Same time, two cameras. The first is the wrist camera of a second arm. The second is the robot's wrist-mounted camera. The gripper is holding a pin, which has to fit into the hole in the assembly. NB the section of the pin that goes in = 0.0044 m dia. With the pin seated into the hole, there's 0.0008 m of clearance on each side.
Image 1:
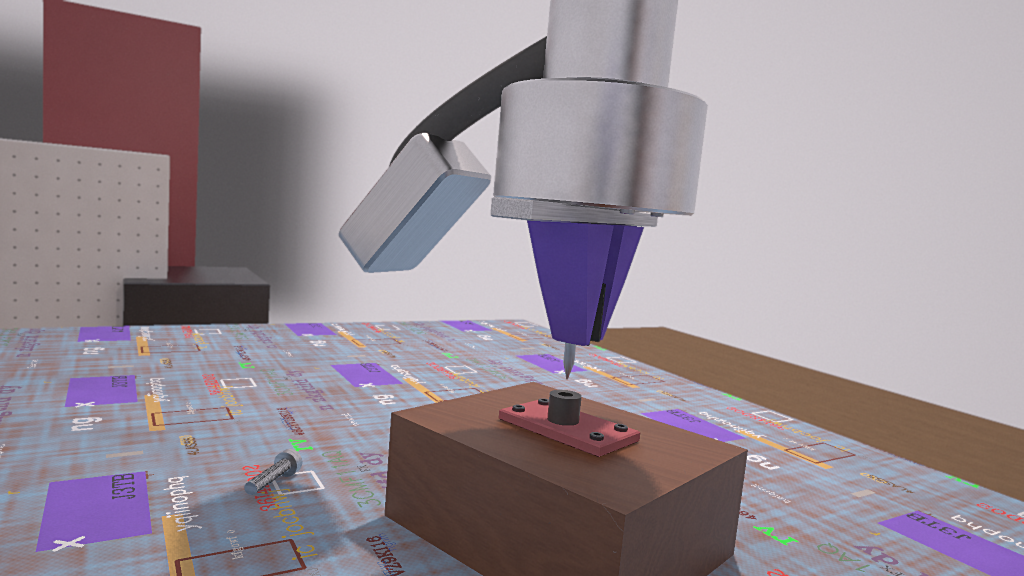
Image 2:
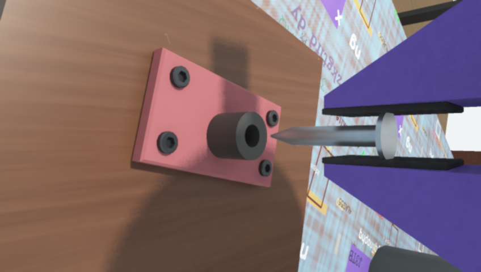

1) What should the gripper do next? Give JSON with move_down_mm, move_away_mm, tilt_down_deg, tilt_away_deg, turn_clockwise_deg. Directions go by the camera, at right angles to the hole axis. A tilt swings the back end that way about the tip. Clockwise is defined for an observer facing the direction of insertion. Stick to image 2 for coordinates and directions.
{"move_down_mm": 0.0, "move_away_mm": 0.1, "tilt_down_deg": 0, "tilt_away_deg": 0, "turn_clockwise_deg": 0}
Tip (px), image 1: (567, 379)
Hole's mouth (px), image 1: (565, 394)
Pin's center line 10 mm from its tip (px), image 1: (569, 354)
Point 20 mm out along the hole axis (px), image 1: (570, 344)
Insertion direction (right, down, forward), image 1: [-0.09, 0.99, 0.12]
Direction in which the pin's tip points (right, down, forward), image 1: [-0.09, 0.99, 0.12]
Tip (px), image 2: (271, 136)
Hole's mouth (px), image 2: (252, 135)
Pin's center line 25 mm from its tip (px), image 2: (373, 136)
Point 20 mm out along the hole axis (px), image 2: (322, 136)
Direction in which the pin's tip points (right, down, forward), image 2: [-0.75, 0.00, 0.66]
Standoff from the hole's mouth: 6.0 mm
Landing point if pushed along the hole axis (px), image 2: (252, 135)
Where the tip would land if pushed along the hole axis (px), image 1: (565, 394)
